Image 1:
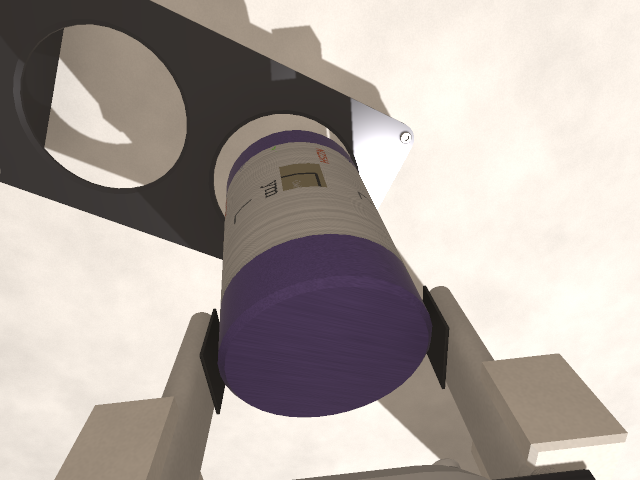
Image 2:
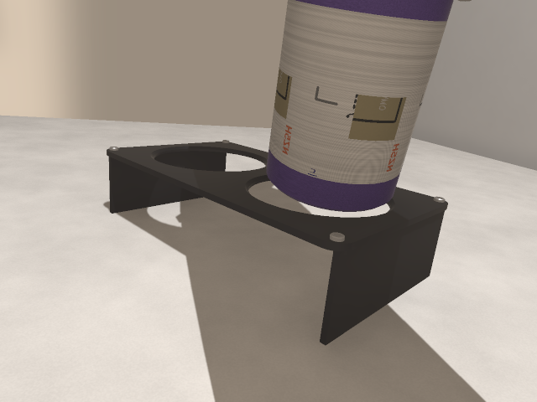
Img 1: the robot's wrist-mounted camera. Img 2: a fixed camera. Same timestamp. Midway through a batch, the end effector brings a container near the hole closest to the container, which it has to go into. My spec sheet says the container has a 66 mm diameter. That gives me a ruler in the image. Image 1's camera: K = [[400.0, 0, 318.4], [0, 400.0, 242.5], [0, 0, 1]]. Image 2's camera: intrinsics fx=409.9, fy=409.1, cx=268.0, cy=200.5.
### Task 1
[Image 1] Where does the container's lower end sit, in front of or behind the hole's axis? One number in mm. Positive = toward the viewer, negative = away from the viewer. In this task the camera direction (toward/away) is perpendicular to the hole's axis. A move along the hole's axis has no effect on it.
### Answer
0.7
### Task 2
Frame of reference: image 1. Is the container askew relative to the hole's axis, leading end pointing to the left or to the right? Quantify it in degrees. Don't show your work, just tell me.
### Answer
Left, 6 degrees
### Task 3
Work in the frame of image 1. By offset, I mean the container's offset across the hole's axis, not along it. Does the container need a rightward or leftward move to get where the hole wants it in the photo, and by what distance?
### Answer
Leftward, 4.3 mm
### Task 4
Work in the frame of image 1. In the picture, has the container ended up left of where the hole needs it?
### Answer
No
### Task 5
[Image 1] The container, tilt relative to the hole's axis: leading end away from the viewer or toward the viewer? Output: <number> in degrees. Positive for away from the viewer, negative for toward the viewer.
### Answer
-11
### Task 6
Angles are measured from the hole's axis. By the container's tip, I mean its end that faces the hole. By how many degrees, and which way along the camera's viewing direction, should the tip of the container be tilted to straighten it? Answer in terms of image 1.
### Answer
11° away from the camera
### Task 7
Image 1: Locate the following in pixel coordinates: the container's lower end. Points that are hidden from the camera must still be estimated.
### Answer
(293, 191)
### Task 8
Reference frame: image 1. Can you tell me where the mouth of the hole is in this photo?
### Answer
(285, 188)
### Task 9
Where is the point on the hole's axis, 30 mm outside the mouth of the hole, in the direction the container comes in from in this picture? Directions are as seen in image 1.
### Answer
(284, 209)
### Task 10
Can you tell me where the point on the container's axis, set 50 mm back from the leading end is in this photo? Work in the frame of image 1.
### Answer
(306, 253)
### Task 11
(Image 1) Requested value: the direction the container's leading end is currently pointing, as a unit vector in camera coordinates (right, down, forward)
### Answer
[-0.16, -0.60, 0.78]
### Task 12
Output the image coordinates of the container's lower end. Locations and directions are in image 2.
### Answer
(328, 180)
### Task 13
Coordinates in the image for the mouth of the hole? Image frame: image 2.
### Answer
(318, 191)
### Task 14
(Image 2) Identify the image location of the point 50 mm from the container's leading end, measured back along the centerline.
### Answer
(349, 83)
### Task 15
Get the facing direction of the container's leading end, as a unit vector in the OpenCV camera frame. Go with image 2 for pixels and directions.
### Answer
[-0.12, 0.86, 0.49]
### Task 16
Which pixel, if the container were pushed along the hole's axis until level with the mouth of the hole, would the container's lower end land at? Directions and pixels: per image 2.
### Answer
(327, 193)
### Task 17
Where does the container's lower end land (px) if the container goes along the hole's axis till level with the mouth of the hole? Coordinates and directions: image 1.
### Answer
(293, 187)
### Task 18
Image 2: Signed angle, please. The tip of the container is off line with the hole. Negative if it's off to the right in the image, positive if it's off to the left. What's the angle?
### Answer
4°
